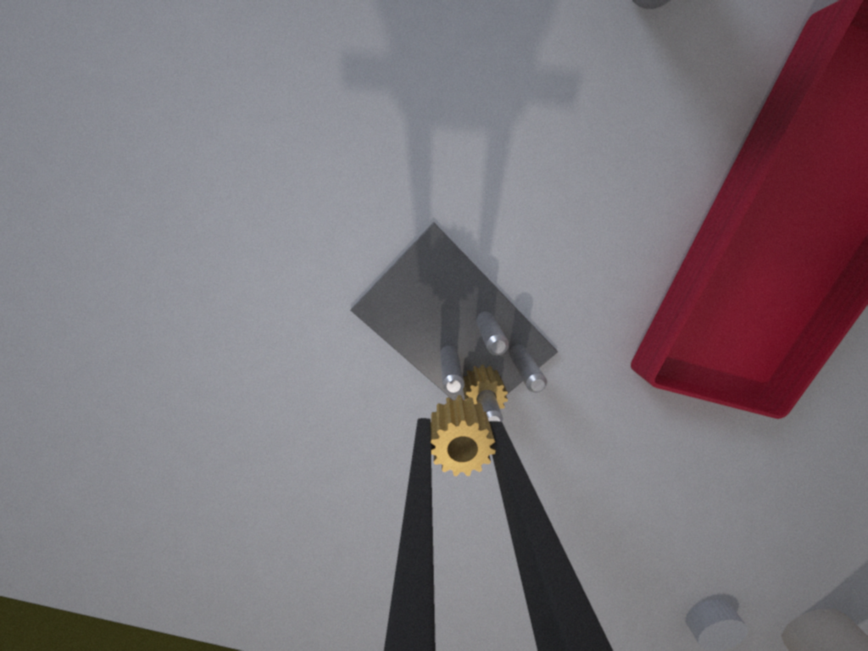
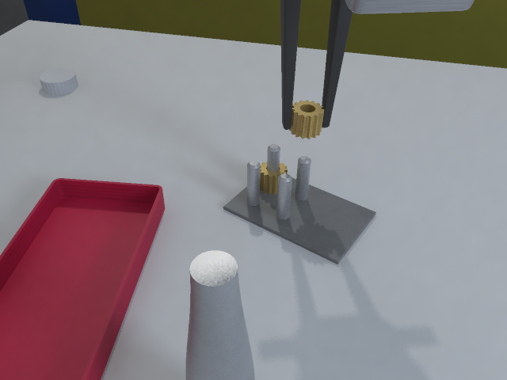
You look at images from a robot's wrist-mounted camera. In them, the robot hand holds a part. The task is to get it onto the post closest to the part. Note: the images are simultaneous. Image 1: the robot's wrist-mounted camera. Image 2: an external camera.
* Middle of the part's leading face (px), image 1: (458, 420)
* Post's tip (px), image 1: (453, 386)
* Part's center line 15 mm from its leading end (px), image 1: (461, 441)
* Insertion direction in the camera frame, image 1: [-0.02, -0.34, 0.94]
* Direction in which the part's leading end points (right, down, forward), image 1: [-0.01, -0.31, 0.95]
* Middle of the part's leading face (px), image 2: (305, 130)
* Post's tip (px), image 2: (304, 158)
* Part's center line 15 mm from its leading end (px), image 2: (307, 114)
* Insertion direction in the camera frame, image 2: [-0.01, 0.78, 0.62]
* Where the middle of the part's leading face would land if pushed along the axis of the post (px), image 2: (302, 155)
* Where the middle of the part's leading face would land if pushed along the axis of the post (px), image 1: (454, 392)
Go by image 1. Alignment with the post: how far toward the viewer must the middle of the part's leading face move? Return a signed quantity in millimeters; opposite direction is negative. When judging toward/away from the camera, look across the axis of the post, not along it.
4
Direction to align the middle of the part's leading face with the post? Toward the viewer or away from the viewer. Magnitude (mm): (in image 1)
4 mm toward
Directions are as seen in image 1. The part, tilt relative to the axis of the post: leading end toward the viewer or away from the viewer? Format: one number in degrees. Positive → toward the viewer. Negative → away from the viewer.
-2
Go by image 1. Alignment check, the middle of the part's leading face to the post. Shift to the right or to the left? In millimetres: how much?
0 mm
